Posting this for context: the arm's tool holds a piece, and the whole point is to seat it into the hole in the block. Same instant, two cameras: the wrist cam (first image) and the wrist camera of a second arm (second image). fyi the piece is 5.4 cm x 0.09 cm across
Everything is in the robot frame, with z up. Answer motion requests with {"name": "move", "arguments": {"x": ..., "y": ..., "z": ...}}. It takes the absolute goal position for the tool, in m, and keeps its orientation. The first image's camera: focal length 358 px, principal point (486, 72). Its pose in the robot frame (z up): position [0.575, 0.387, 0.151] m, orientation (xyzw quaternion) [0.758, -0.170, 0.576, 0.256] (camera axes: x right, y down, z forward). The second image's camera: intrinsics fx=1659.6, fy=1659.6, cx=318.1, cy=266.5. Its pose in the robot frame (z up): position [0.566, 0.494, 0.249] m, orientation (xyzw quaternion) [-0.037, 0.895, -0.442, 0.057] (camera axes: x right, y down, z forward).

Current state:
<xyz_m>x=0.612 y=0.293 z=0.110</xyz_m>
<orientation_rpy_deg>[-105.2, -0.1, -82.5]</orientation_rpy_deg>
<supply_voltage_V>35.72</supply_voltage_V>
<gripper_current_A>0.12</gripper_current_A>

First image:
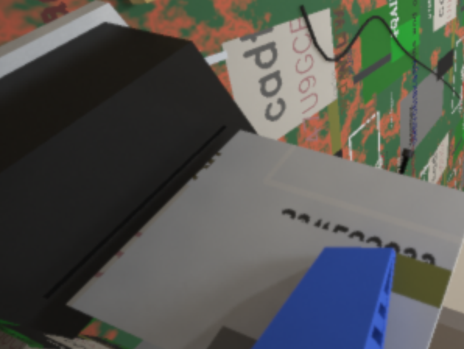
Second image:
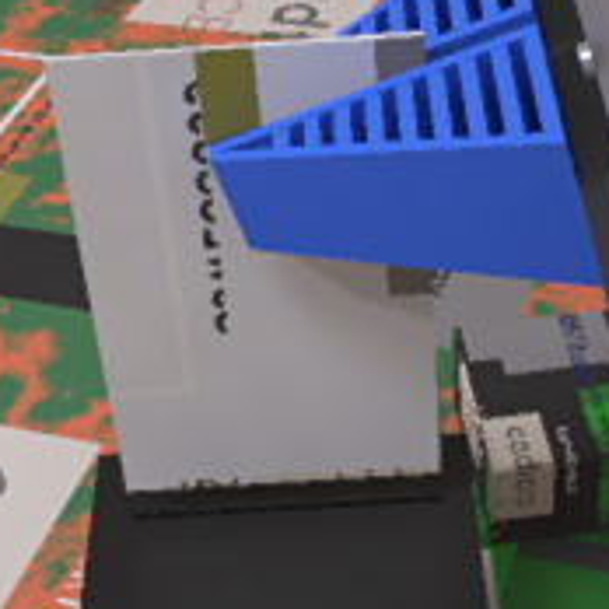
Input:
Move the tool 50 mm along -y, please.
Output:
{"name": "move", "arguments": {"x": 0.612, "y": 0.243, "z": 0.110}}
